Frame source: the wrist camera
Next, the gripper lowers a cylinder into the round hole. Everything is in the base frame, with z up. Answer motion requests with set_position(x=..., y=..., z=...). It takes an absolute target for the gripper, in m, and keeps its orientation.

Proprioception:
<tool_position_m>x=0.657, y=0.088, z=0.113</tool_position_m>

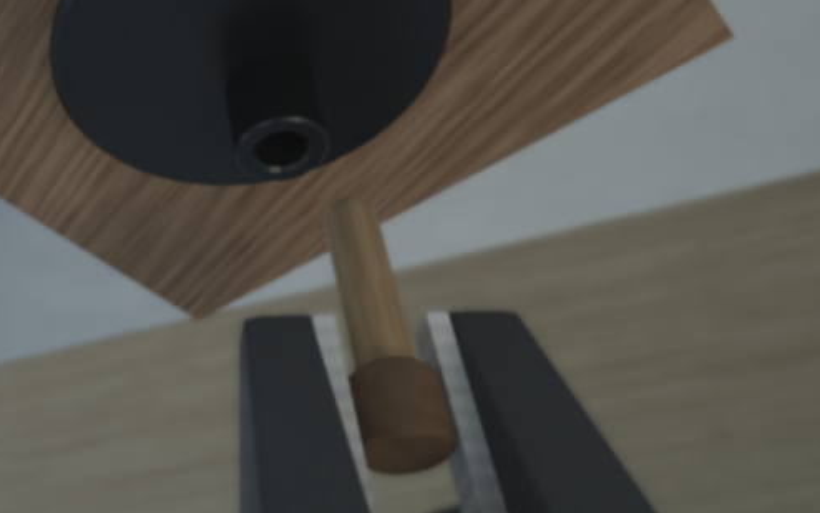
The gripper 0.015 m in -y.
set_position(x=0.657, y=0.073, z=0.113)
